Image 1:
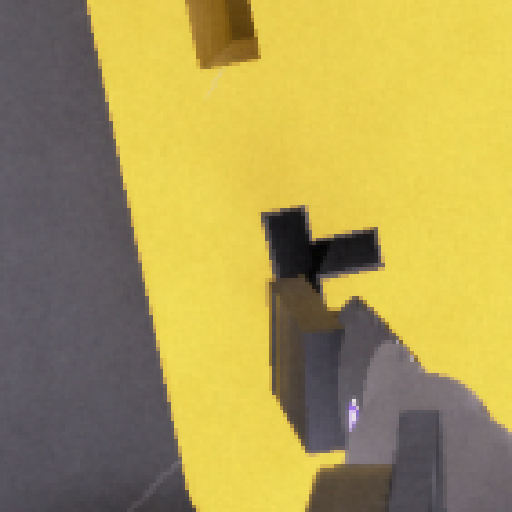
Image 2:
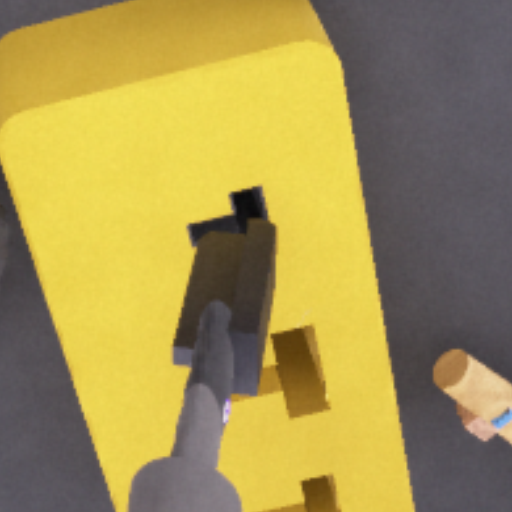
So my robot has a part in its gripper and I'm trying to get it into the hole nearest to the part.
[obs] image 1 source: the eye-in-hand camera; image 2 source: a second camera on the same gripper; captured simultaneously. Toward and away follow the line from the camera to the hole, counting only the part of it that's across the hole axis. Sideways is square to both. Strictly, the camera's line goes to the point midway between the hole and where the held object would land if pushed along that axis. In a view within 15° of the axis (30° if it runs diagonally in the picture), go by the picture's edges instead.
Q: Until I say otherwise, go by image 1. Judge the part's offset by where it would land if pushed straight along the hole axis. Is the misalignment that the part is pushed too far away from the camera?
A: Yes

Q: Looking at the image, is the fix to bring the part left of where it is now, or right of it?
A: The fix is to bring it left.

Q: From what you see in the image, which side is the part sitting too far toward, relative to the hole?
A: The right

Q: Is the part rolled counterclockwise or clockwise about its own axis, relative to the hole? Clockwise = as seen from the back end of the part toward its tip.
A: clockwise

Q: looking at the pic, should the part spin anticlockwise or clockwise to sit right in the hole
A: anticlockwise

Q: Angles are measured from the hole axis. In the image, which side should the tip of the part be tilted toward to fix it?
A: Right

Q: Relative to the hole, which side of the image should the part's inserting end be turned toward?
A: Right

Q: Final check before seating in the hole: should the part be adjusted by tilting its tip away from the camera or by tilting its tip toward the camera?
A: It should be adjusted by tilting its tip 10° toward the camera.

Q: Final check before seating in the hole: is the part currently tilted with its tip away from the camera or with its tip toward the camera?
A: It is tilted with its tip 10° away from the camera.
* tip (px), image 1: [316, 322]
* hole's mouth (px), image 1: [326, 258]
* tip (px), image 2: [239, 240]
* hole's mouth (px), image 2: [228, 226]
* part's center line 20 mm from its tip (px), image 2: [218, 344]
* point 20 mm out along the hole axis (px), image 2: [256, 318]
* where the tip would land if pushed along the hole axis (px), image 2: [228, 203]
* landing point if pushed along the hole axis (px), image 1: [327, 297]
